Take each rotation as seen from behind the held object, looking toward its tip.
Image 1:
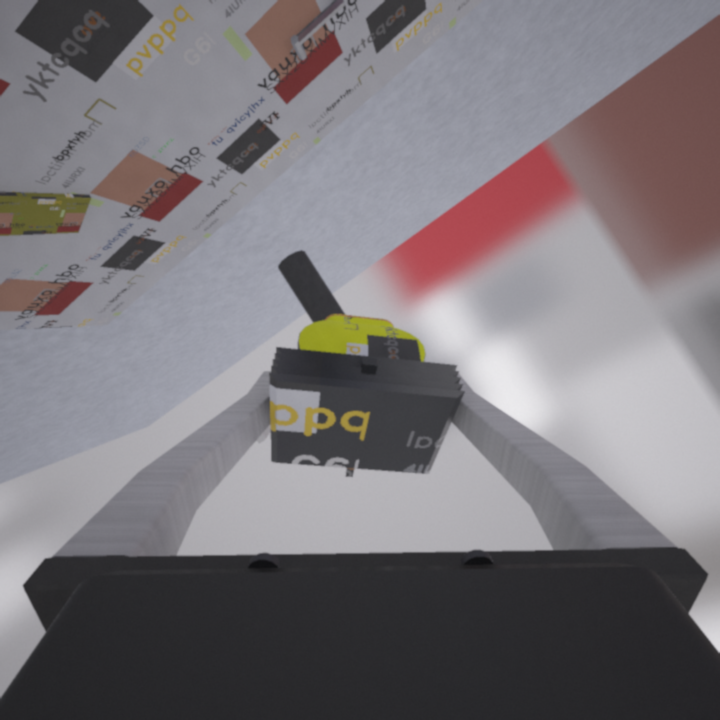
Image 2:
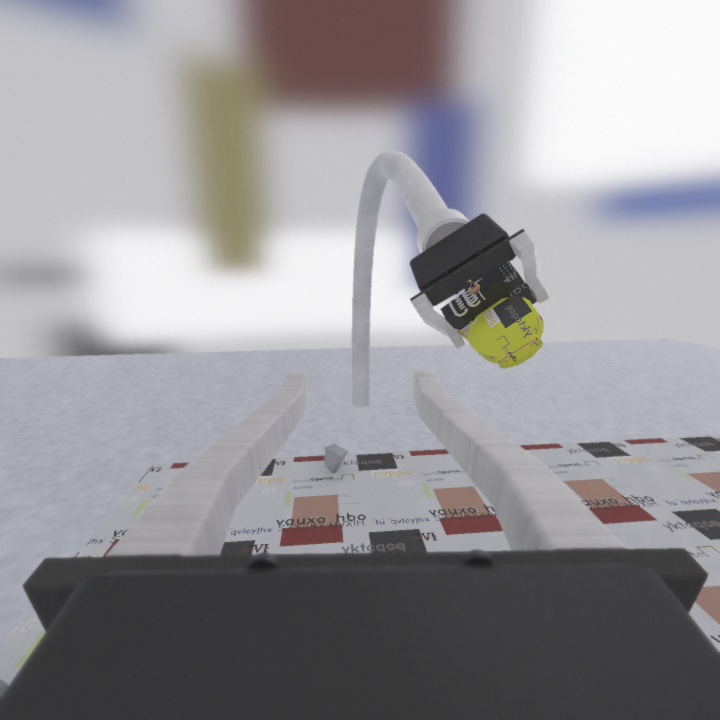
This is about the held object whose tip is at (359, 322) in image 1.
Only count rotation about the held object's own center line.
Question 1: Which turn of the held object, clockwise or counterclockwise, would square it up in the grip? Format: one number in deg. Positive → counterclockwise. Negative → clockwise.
7.3
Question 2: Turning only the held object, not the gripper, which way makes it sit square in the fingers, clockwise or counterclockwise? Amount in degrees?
Counterclockwise, 7.3°
